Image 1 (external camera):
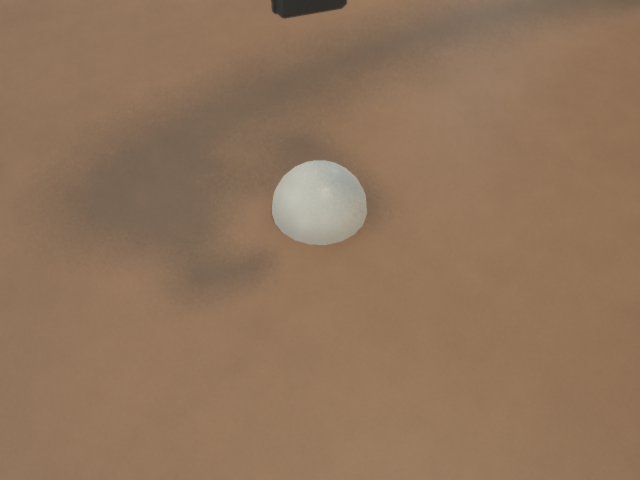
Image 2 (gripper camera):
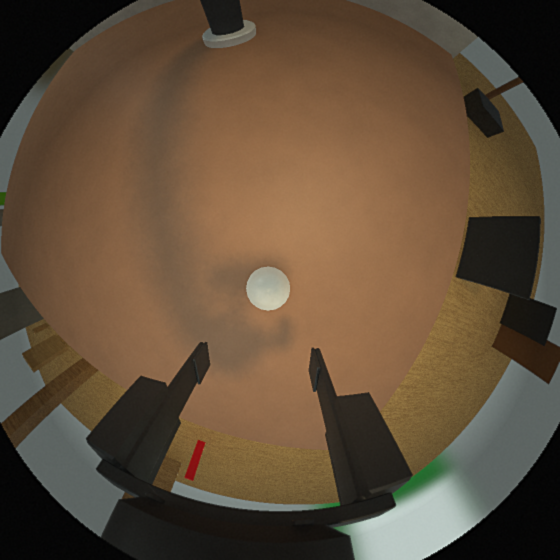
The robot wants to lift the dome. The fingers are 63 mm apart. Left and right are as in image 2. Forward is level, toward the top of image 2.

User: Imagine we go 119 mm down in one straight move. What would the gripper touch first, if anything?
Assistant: The table
